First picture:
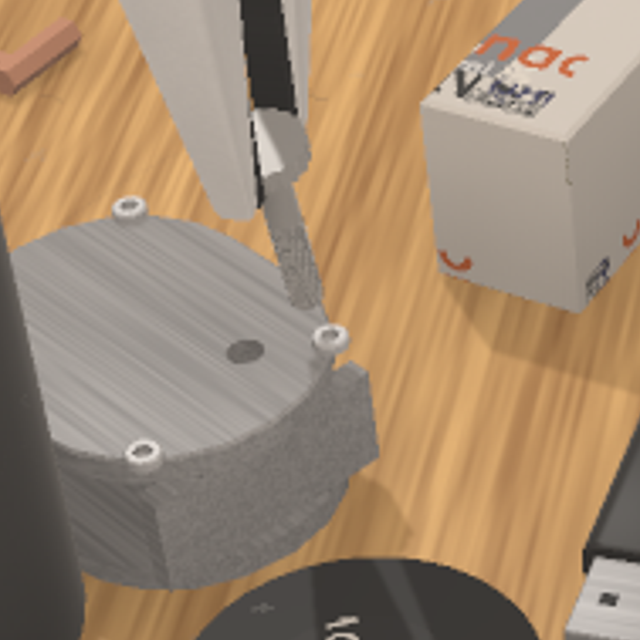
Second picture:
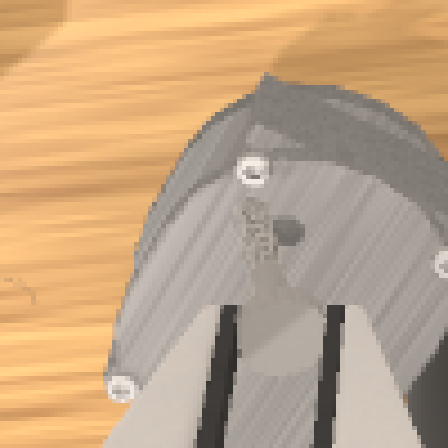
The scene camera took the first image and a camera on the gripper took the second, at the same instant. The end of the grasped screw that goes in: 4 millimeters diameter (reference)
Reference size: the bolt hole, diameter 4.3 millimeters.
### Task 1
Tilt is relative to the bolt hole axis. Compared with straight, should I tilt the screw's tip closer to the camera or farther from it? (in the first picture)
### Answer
Closer to the camera.
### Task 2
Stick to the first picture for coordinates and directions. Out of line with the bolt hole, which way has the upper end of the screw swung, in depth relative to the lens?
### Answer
Toward the lens
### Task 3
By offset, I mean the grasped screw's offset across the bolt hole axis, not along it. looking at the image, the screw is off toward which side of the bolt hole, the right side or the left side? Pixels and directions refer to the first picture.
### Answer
the right side
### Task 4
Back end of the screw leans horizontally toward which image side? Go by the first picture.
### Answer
Left
